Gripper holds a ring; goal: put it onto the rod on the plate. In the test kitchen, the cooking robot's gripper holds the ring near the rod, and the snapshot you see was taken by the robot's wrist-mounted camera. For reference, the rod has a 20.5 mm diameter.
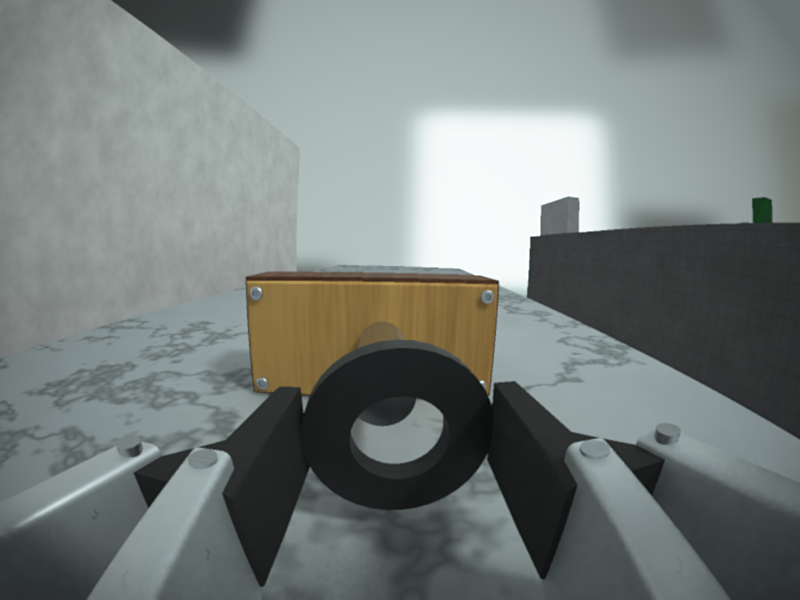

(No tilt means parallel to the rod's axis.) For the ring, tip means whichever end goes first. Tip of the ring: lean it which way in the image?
Right
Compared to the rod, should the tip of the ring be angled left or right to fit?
Right.
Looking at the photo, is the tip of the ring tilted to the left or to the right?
To the left.
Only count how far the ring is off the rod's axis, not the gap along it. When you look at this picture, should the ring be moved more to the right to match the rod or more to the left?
left
